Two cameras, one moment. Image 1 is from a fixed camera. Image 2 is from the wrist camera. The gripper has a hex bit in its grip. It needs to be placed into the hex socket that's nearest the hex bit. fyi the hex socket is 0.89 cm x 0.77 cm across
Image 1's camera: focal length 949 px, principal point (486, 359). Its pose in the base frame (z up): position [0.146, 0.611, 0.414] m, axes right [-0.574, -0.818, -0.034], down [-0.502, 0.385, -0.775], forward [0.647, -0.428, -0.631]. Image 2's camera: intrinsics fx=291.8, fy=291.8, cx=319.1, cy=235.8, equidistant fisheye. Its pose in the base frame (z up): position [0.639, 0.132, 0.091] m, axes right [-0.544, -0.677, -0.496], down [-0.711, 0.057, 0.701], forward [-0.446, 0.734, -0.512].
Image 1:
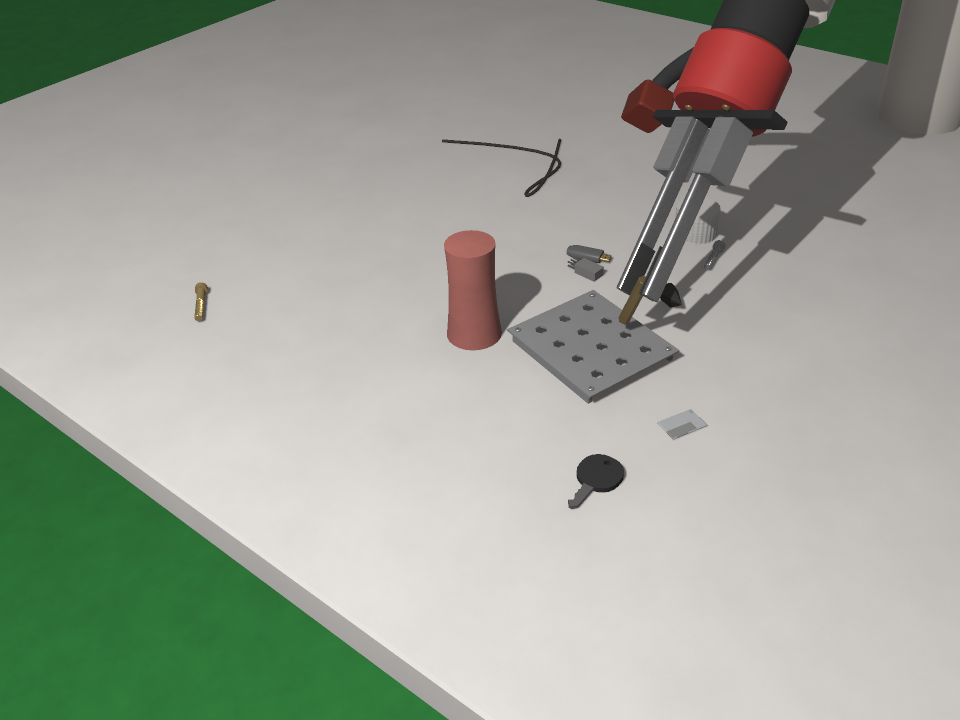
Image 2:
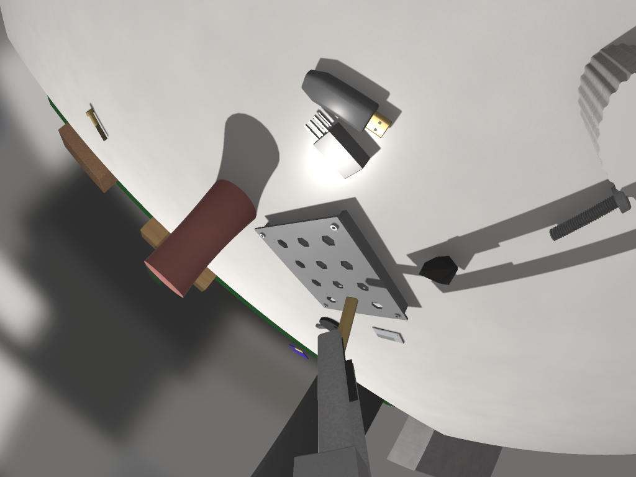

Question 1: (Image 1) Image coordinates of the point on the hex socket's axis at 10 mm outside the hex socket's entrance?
(626, 323)
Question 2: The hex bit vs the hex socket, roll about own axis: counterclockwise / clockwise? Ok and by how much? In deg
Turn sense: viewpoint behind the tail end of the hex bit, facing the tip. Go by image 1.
Can't tell exactly from this view: probably between 24° clockwise and 9° counterclockwise. I'd look again from closer, or from another side.
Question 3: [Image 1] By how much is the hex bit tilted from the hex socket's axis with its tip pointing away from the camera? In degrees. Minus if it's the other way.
16
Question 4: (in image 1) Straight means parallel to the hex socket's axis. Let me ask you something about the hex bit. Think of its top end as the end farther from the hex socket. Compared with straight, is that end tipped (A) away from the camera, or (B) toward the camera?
B
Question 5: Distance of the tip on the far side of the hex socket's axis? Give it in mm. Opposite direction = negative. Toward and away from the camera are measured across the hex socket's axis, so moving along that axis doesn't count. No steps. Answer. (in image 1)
1.9
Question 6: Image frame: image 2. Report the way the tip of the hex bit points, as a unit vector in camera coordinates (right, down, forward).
[0.26, -0.91, 0.31]
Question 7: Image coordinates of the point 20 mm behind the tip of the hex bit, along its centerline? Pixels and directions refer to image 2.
(344, 330)
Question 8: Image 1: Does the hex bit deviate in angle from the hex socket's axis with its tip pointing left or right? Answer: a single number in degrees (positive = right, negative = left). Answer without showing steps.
-15
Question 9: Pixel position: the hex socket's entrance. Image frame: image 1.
(625, 334)
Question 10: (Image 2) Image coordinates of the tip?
(352, 298)
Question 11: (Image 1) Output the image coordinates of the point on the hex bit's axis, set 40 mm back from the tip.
(641, 285)
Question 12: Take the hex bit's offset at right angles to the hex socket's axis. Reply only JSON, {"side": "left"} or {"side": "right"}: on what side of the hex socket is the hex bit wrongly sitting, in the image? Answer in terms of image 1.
{"side": "left"}
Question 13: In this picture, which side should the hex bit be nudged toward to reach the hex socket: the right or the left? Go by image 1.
It should be nudged toward the right.
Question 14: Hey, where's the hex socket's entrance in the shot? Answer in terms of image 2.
(362, 286)
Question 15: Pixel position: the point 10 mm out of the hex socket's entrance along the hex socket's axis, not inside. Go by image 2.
(355, 299)
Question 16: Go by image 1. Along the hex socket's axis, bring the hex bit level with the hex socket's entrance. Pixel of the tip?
(622, 332)
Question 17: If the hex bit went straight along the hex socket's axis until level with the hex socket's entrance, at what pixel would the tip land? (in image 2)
(360, 283)
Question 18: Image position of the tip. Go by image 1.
(623, 320)
